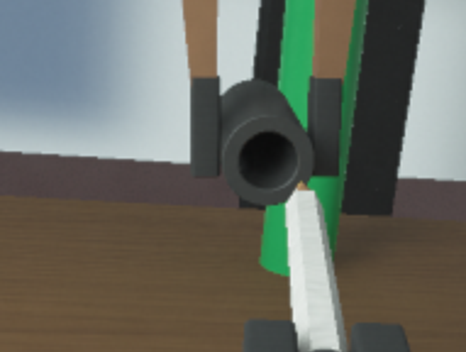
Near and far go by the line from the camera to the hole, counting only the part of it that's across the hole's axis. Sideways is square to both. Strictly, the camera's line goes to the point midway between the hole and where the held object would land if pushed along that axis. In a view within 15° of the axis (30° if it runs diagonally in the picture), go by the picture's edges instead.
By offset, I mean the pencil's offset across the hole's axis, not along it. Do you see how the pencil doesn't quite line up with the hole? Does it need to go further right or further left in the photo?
It needs to go further left.
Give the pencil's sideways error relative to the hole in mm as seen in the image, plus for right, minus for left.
+6 mm
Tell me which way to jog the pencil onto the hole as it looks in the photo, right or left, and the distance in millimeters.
Left, 6 millimeters
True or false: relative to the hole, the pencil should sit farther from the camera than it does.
False
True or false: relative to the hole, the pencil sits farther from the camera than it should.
True
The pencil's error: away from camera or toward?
Away from the camera.
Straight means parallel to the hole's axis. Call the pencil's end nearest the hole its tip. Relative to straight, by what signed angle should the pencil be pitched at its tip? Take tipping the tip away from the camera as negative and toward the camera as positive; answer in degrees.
+3°
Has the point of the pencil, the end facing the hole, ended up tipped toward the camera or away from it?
Away from it
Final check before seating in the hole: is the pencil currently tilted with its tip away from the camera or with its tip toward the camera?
It is tilted with its tip 3° away from the camera.
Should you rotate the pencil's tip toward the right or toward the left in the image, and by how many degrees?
Toward the left, 5°
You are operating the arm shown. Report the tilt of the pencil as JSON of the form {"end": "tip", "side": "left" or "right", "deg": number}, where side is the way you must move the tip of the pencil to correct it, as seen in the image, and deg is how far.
{"end": "tip", "side": "left", "deg": 5}
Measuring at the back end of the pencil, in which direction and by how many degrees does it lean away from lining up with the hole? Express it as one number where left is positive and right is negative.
+5°
